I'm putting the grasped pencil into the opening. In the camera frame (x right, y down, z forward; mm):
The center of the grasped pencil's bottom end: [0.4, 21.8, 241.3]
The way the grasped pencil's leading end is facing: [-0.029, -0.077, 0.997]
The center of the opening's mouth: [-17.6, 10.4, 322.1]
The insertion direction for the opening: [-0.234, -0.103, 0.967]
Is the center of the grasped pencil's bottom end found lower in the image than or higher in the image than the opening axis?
Lower
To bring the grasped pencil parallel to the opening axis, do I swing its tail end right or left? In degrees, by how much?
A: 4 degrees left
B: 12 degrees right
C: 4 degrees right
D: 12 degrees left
B
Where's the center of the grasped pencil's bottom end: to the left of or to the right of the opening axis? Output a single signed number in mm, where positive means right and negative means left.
-1.6
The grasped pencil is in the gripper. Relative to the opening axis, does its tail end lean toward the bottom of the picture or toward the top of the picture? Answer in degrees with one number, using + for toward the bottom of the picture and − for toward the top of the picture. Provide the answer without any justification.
-2
